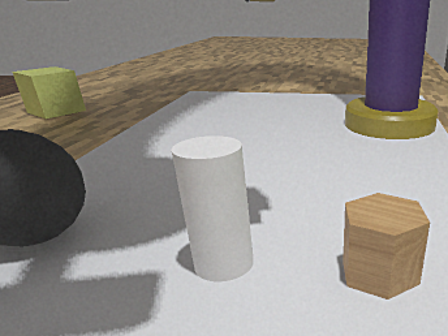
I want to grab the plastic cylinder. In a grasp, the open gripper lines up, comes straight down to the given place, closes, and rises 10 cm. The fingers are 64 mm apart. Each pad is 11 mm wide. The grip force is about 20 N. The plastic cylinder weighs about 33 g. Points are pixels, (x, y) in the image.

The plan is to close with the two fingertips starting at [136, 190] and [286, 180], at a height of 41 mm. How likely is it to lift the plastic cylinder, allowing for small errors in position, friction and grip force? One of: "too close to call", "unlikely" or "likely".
likely
